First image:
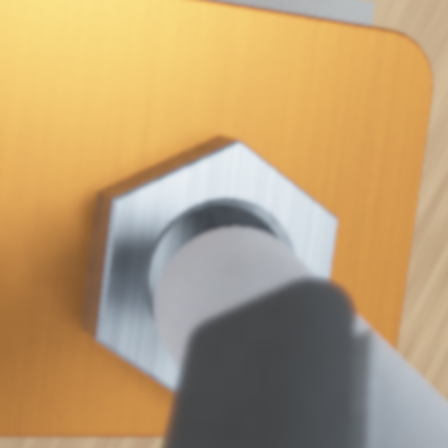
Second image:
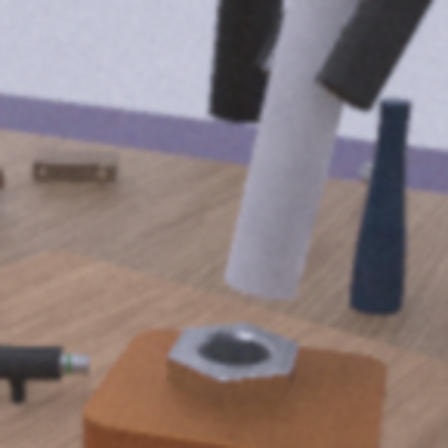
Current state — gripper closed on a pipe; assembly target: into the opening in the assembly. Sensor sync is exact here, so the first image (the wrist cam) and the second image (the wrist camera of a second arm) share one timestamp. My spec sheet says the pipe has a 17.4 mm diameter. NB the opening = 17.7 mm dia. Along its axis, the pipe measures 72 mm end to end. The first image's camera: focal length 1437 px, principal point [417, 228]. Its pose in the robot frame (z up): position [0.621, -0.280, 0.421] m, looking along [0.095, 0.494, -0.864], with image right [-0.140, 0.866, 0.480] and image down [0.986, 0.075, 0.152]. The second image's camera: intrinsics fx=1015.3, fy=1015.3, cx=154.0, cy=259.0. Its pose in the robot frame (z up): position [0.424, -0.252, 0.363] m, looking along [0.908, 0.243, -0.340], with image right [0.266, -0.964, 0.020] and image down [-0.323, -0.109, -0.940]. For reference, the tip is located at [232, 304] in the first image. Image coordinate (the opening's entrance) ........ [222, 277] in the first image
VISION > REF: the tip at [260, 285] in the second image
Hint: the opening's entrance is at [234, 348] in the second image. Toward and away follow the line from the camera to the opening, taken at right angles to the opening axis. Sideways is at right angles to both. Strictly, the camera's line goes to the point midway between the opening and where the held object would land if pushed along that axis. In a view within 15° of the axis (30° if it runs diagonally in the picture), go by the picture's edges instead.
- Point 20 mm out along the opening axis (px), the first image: [288, 310]
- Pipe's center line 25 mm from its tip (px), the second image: [284, 184]
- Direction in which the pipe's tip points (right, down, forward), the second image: [-0.19, 0.94, 0.29]
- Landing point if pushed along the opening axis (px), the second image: [256, 351]
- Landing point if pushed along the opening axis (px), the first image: [180, 276]
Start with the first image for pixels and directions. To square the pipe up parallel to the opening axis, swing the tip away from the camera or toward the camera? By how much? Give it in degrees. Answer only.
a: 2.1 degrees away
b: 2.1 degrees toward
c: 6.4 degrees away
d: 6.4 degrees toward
d
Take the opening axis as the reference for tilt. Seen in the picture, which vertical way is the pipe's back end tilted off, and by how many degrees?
Down, 8.0°
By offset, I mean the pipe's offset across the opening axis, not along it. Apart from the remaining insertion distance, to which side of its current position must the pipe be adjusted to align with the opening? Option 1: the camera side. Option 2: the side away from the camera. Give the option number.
2
